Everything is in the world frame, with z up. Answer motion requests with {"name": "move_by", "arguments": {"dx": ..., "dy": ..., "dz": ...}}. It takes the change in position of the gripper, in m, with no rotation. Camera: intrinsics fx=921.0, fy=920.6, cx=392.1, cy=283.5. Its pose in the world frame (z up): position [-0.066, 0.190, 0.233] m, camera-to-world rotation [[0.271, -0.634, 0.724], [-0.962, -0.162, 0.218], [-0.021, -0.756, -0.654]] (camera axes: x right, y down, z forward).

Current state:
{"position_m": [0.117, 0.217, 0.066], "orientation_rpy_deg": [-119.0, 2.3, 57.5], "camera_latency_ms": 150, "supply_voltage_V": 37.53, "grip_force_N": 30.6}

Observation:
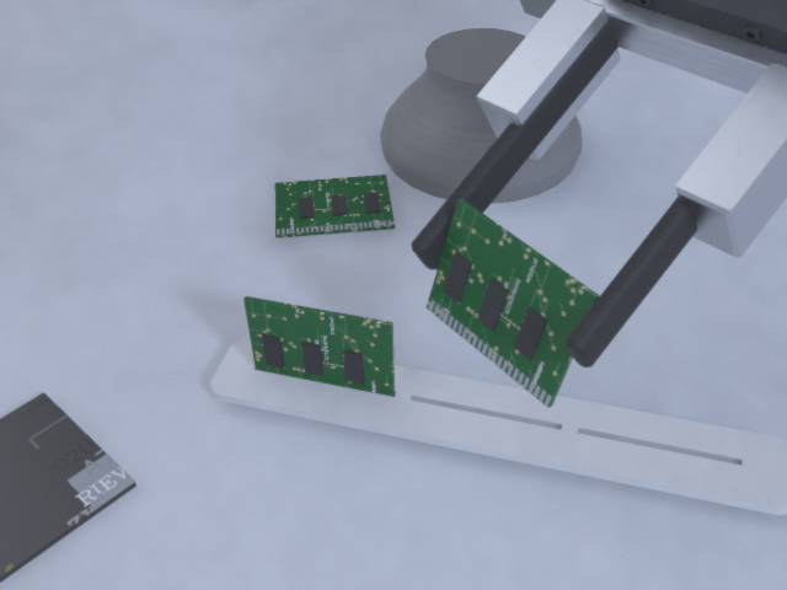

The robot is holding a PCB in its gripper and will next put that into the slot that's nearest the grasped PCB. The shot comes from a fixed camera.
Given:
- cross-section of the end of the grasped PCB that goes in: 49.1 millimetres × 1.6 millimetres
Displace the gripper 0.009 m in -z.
{"name": "move_by", "arguments": {"dx": 0.000, "dy": 0.000, "dz": -0.009}}
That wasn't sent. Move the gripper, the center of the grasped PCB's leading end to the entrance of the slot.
{"name": "move_by", "arguments": {"dx": 0.013, "dy": 0.001, "dz": -0.039}}
